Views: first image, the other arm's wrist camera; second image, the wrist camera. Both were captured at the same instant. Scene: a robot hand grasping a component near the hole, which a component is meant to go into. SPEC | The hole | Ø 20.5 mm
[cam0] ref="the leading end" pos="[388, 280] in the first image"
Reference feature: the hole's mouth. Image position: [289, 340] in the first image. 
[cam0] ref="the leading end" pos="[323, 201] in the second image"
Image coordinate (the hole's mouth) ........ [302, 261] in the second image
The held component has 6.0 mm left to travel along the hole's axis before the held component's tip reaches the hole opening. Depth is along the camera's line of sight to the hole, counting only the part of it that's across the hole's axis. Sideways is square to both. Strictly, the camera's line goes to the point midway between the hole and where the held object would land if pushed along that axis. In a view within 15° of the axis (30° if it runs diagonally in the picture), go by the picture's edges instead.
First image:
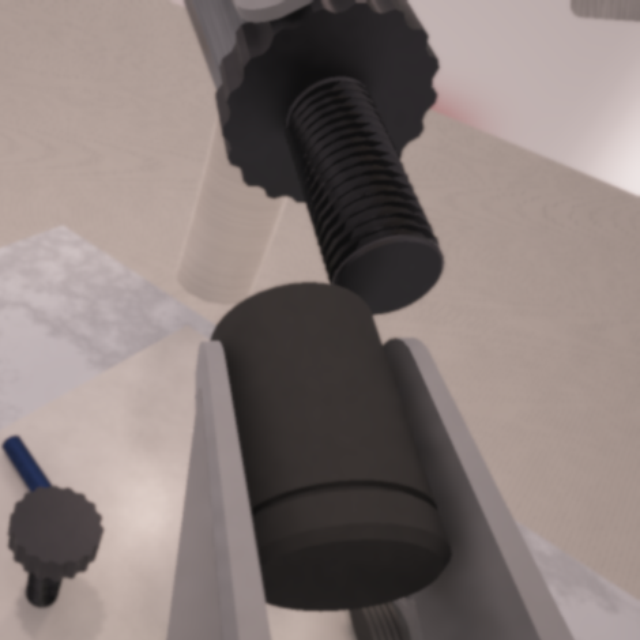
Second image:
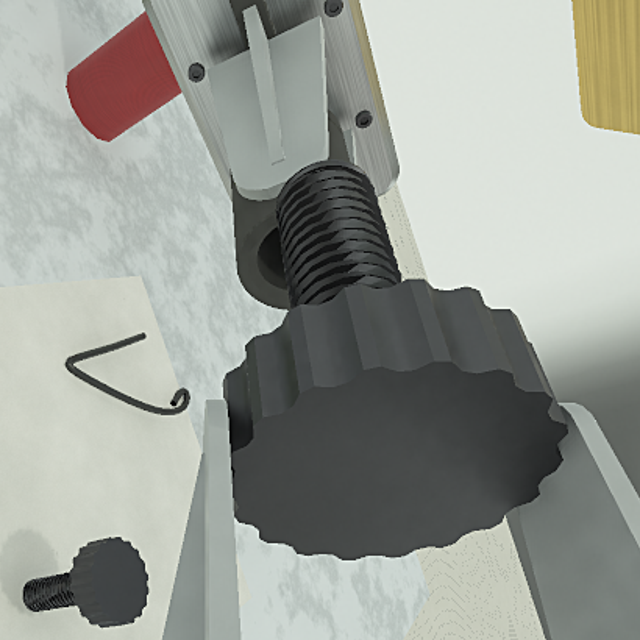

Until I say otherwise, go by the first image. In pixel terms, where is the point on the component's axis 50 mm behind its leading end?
[331, 126]
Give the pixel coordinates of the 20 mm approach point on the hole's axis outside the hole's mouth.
[273, 268]
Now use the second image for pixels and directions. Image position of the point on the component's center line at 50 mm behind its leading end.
[364, 379]
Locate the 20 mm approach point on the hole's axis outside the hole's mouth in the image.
[311, 320]
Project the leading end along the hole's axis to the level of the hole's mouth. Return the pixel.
[320, 185]
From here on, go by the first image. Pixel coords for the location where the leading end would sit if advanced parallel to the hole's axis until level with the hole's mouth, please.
[396, 303]
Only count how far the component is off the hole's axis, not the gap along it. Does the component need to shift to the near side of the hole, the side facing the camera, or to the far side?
far
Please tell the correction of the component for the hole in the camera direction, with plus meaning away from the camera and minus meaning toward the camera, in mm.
+1.1 mm
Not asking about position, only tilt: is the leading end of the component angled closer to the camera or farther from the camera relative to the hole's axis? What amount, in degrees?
farther, 1°
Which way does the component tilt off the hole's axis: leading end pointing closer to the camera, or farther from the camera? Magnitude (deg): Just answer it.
farther, 1°
